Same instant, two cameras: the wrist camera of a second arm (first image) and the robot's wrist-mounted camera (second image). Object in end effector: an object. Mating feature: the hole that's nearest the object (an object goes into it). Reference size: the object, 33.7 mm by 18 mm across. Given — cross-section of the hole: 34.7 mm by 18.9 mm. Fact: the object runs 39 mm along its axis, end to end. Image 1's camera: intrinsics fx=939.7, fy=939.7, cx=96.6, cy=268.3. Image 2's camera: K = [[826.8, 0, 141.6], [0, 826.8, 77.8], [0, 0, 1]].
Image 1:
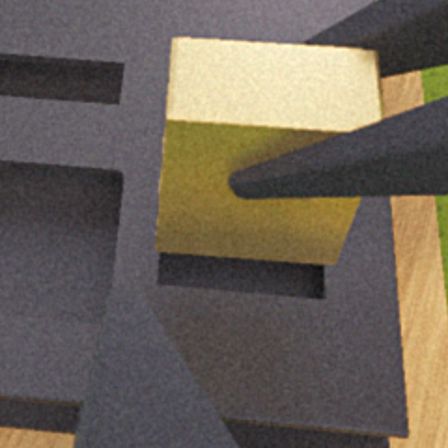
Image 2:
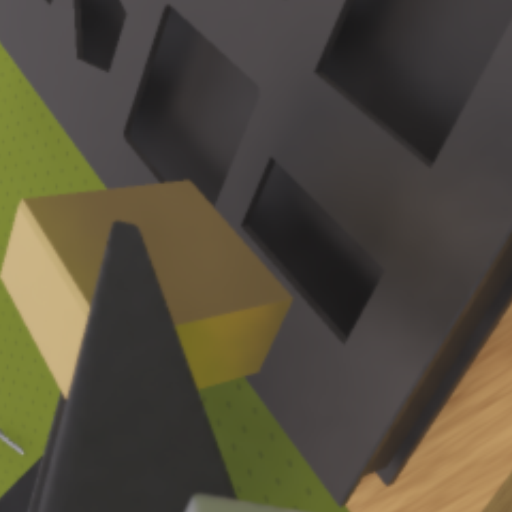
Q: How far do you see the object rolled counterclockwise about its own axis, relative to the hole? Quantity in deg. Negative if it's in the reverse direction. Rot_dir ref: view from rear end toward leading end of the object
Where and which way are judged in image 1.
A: +1
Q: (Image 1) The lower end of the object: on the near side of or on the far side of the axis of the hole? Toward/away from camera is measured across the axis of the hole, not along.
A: Near side
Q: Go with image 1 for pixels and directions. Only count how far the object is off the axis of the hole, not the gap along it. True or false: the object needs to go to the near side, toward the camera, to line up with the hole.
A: False
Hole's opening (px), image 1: (241, 254)
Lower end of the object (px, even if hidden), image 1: (244, 222)
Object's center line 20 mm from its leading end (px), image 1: (259, 155)
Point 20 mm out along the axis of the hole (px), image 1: (255, 196)
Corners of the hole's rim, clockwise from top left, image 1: (163, 211), (323, 225), (325, 299), (156, 284)
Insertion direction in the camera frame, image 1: [0.00, 0.55, 0.84]
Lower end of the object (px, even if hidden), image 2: (226, 270)
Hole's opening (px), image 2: (305, 246)
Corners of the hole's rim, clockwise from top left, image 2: (270, 156), (385, 270), (344, 345), (240, 226)
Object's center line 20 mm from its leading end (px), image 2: (139, 287)
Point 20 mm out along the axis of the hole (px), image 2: (228, 260)
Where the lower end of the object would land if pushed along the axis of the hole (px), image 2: (292, 257)
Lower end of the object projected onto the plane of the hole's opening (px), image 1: (233, 271)
